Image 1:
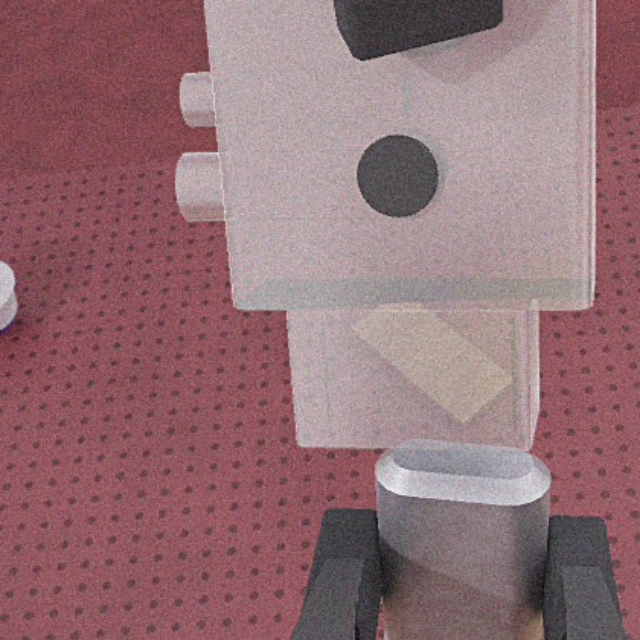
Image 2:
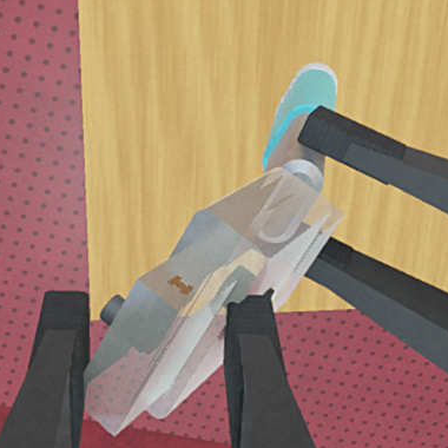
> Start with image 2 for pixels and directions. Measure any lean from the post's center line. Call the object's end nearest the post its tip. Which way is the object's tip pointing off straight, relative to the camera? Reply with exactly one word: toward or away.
away
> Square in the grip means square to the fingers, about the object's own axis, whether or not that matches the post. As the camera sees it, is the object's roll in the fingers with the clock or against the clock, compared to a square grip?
with the clock
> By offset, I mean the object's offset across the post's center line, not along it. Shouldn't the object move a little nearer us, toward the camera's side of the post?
Yes
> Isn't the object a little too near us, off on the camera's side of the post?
No
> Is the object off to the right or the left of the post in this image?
The right
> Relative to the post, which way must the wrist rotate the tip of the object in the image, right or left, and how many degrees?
Left, 17 degrees
